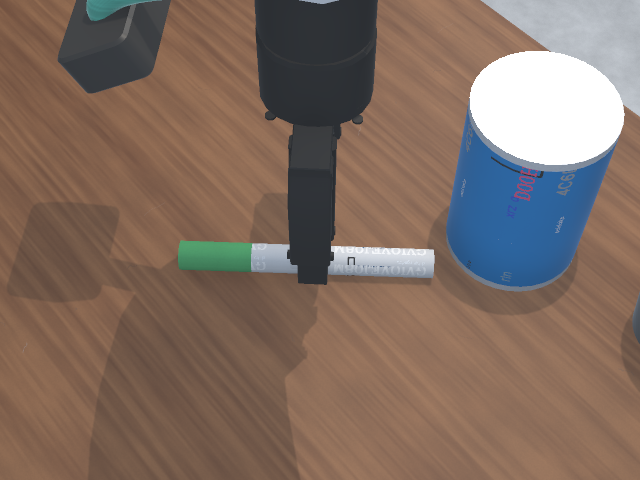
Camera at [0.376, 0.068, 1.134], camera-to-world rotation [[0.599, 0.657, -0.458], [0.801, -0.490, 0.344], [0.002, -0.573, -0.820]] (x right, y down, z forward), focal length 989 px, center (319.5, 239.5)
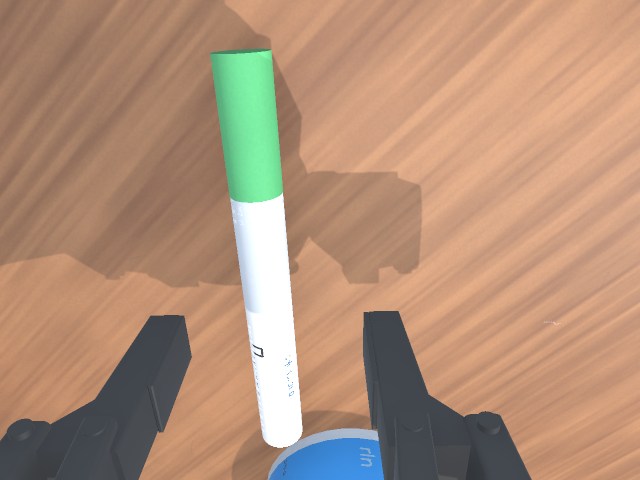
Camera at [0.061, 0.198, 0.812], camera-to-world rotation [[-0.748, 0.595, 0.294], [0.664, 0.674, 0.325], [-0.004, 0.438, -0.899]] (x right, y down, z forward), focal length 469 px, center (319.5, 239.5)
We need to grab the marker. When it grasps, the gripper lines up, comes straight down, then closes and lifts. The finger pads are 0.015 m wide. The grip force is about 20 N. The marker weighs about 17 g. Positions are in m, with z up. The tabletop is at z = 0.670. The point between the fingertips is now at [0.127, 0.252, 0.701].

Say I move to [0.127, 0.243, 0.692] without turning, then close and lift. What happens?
The fingers miss it, and close on air.

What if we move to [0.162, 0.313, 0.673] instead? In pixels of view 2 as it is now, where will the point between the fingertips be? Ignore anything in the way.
[322, 427]

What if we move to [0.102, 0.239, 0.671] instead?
[311, 209]

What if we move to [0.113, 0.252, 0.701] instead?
[313, 306]

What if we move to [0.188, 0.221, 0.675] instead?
[98, 327]
